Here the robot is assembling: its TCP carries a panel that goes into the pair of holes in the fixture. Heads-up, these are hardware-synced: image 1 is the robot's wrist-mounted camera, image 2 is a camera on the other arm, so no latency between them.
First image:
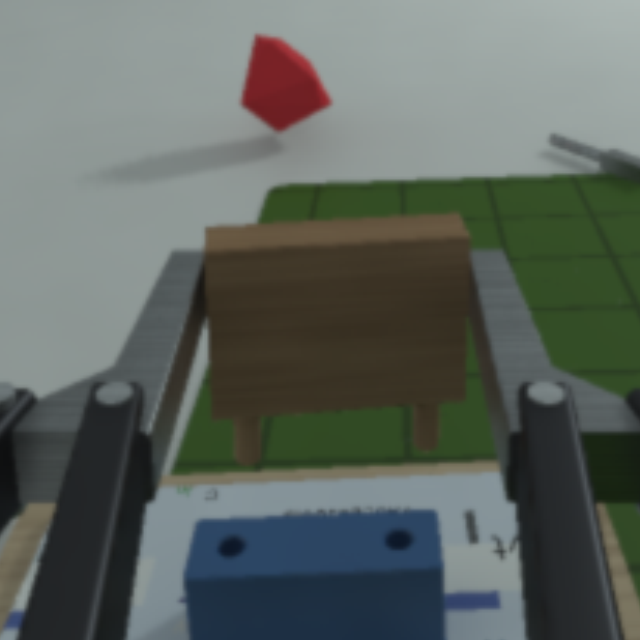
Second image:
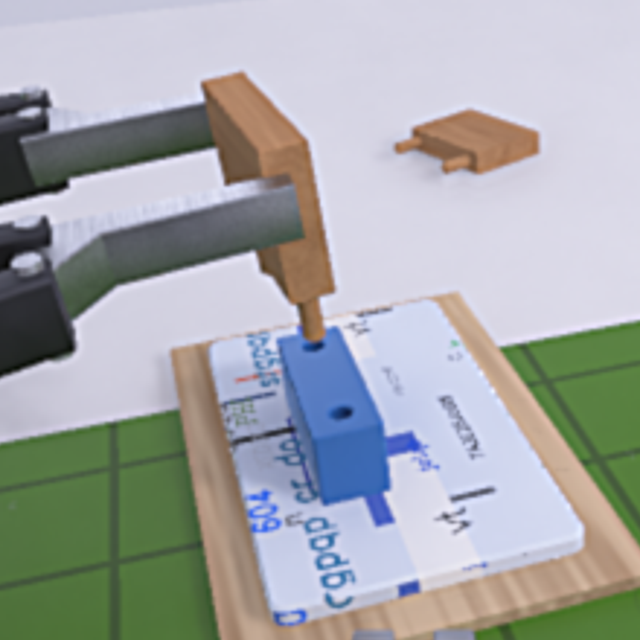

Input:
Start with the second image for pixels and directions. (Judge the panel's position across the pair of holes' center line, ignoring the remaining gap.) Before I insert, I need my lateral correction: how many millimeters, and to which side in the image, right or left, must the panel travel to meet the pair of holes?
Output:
5.0 mm, right
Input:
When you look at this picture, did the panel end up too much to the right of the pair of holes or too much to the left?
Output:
left
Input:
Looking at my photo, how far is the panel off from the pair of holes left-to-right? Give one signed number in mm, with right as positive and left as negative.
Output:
-5.0 mm
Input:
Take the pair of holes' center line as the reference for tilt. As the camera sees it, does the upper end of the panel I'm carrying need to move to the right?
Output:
Yes
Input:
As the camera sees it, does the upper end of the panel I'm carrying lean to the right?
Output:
No
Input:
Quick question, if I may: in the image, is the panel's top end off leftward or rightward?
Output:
It is off 2° leftward.
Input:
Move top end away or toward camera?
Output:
away
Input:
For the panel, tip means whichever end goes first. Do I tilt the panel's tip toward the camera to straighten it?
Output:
Yes.
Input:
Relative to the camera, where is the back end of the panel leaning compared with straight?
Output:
Toward the camera
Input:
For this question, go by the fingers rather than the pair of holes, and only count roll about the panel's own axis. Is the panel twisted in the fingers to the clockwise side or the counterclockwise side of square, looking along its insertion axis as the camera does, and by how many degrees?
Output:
the counterclockwise side, 7 degrees
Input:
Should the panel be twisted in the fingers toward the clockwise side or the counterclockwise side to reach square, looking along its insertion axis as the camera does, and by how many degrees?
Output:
the clockwise side, 7 degrees
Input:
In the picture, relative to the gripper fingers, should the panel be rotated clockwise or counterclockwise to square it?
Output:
It should be rotated clockwise.
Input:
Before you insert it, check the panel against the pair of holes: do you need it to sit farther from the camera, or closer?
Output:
Farther
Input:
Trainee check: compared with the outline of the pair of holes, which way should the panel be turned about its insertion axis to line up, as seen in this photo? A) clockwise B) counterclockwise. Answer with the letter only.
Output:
A
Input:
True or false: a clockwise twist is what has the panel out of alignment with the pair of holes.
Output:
False
